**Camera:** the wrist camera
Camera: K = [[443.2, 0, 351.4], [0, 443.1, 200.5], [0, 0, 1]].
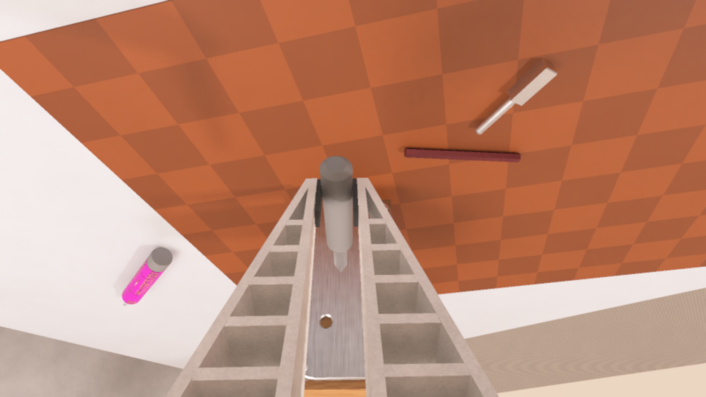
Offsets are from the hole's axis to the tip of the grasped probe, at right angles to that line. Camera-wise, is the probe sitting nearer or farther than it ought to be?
farther
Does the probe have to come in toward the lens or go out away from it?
in
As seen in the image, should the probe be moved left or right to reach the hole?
Left
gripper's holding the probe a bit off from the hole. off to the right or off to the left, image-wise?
to the right
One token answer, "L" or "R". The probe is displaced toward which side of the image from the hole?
R
